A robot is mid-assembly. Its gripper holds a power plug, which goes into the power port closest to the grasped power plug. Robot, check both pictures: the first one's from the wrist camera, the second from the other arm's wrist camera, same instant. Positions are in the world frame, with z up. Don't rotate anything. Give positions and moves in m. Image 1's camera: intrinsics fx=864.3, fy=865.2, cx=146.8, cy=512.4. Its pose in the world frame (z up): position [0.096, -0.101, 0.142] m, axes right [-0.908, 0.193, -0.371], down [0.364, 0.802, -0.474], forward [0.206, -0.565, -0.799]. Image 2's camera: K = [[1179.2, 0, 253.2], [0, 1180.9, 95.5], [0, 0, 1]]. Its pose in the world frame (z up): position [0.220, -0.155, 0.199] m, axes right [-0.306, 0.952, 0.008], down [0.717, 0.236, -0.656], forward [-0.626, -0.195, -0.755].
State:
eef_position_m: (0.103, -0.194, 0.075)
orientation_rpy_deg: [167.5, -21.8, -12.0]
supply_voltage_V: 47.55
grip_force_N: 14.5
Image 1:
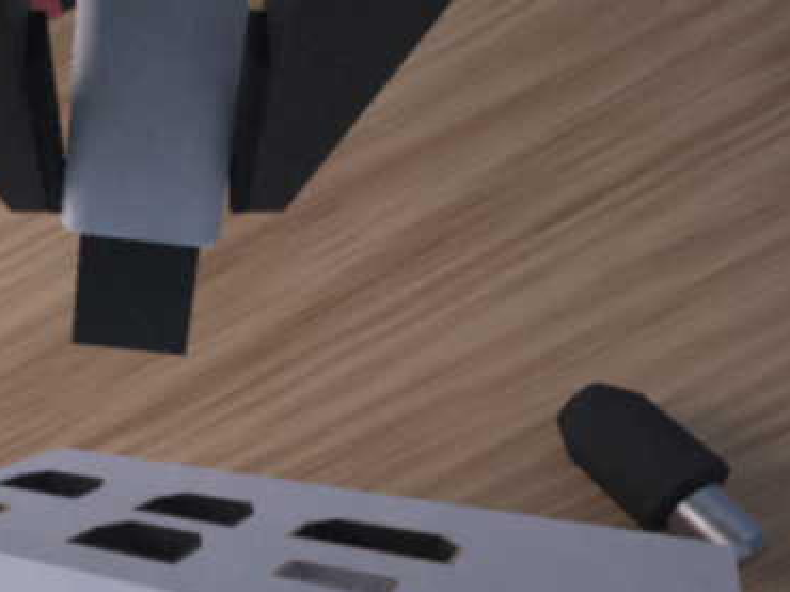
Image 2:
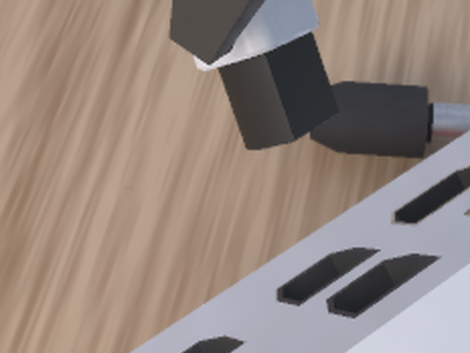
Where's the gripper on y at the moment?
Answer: -0.194 m
